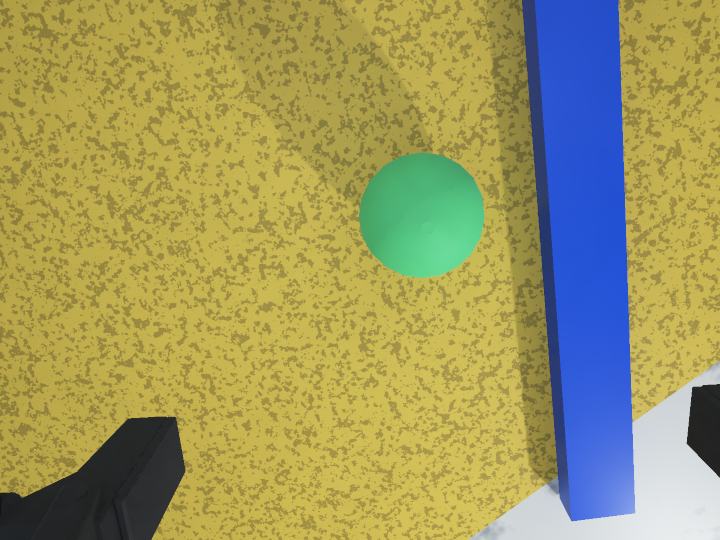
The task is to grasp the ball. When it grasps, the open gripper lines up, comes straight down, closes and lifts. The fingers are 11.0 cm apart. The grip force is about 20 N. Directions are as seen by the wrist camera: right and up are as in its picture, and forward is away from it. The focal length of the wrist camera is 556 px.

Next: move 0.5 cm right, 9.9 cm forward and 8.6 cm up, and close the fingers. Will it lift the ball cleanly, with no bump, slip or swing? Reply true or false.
false
